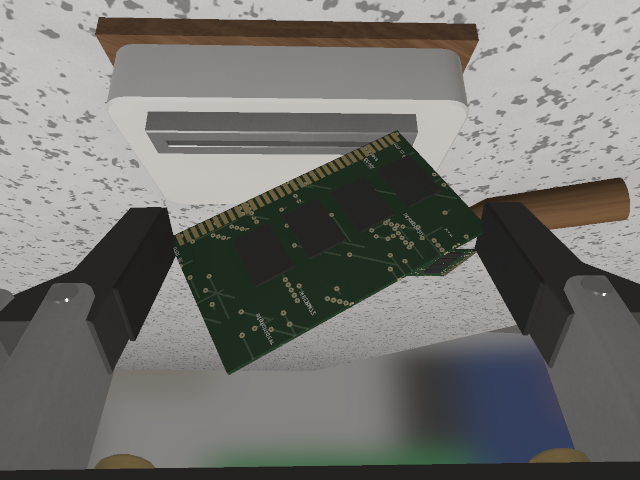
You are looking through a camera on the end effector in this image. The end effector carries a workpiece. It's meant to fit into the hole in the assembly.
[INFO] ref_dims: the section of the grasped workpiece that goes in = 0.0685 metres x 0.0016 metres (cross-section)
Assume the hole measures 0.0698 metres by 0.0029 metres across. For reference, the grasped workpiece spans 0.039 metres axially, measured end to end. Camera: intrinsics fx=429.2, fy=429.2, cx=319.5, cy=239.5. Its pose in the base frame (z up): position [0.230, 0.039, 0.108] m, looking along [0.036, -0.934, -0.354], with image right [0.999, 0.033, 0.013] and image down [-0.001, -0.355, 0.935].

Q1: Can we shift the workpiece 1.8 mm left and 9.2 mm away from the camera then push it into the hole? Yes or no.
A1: No. Swing the workpiece's rear end 27° left and 14° away from the camera, pivoting on its leading end. Roll it 3° clockwise, as seen from its rear end. Then make that move, and guide it straight in.

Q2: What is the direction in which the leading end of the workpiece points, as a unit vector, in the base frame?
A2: [-0.47, -0.20, -0.86]

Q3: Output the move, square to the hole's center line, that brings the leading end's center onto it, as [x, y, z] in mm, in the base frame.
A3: [-2.2, -9.1, 0.0]

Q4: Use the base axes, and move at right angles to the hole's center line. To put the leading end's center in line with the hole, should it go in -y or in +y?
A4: -y

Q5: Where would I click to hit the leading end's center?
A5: (289, 182)

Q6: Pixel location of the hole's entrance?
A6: (283, 144)

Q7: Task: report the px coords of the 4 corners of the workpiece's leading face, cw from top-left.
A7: (172, 235), (392, 131), (392, 135), (175, 238)

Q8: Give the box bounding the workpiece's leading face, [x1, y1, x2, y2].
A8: [172, 131, 392, 238]

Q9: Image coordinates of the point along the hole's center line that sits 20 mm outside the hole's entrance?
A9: (282, 204)

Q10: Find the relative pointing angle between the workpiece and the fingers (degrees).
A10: 37°

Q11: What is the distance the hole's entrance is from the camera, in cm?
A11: 13.3 cm

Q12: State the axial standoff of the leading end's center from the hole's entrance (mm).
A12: 17.8 mm

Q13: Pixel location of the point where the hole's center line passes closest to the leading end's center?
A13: (282, 197)

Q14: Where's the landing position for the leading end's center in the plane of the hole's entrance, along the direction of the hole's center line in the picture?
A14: (290, 126)

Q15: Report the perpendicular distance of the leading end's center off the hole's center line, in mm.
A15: 9.4 mm

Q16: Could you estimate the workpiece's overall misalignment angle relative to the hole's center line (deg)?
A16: 31°
